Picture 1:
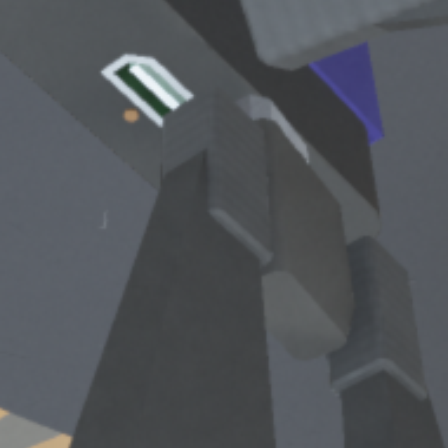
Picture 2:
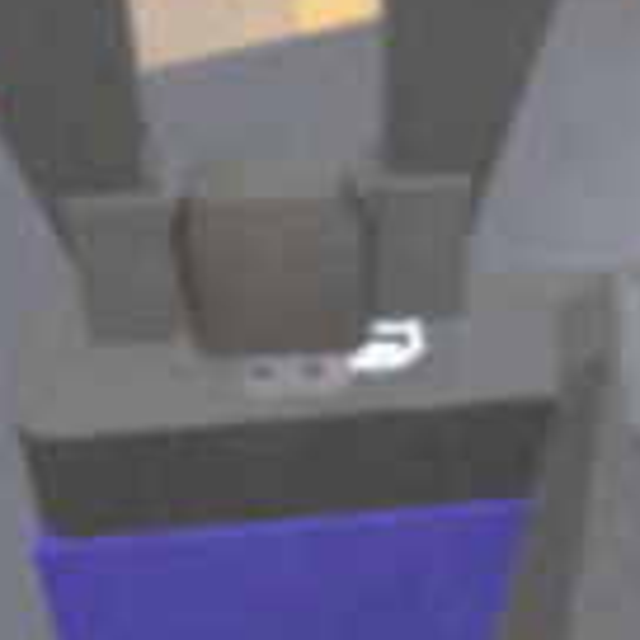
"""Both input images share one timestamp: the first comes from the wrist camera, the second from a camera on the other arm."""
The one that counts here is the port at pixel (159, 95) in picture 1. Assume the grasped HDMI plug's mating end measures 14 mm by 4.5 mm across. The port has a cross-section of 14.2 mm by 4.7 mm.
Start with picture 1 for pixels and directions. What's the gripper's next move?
Turn the grasped HDMI plug 7 degrees anticlockwise, as seen from its tail end. Move the grasped HDMI plug 15 mm to the left and 1 mm further from the camera. Then guide it straight in.
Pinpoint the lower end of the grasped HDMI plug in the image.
(273, 128)
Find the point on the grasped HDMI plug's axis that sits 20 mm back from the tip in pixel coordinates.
(284, 237)
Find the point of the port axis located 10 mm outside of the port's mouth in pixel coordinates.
(158, 142)
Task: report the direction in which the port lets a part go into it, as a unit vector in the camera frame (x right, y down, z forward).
[0.00, -0.63, 0.78]
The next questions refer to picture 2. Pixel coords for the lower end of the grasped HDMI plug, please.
(291, 381)
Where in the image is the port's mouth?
(356, 347)
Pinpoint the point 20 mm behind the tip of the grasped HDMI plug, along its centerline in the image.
(276, 262)
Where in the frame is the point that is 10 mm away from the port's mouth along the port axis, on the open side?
(355, 293)
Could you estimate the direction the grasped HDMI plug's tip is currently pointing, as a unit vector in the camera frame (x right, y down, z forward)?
[-0.02, 0.72, 0.70]
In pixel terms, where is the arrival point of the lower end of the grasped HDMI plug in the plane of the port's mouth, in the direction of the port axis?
(295, 428)
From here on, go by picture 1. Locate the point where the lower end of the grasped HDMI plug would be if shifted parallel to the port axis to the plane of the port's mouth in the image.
(270, 87)
